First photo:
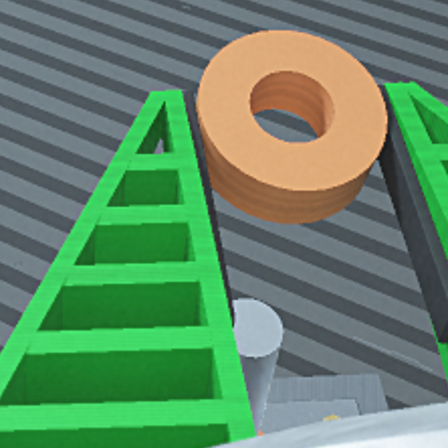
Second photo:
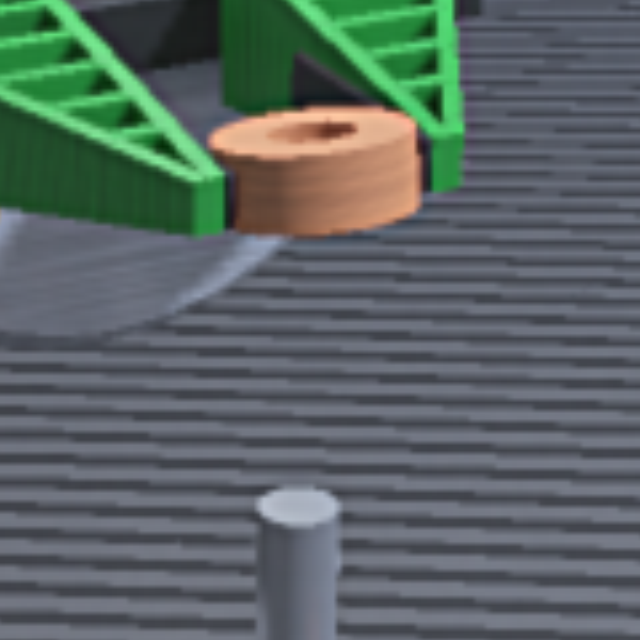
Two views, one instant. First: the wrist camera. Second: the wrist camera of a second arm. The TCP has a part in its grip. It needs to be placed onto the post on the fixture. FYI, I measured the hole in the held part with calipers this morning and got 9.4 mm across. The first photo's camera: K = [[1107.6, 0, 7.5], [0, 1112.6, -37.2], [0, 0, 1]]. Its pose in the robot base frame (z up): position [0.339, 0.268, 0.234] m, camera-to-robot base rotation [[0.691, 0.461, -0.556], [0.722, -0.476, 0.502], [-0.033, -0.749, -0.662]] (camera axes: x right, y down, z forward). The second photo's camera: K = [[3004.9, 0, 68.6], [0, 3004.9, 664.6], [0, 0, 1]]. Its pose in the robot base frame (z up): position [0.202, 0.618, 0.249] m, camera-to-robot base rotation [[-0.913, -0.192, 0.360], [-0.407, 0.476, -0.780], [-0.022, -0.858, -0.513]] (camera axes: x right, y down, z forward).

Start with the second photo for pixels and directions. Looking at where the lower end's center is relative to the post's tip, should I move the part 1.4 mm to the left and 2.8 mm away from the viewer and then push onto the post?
No. Tilt the part's top 5° to the right and 8° toward the viewer, pivoting on its lower end. Then make that move, and guide it straight on.
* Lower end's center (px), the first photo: (279, 143)
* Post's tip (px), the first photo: (250, 327)
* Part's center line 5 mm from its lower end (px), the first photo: (286, 121)
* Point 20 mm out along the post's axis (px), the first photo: (268, 241)
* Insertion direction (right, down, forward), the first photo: [0.03, 0.75, 0.66]
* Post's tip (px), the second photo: (298, 506)
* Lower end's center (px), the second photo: (317, 211)
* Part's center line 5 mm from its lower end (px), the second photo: (314, 163)
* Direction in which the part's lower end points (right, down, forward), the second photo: [0.10, 0.92, 0.37]
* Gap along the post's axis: 35.4 mm
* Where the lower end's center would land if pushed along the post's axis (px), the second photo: (310, 518)
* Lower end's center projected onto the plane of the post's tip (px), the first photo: (246, 307)

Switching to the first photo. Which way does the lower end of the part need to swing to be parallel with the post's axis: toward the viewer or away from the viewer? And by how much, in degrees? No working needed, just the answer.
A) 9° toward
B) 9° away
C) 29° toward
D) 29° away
A
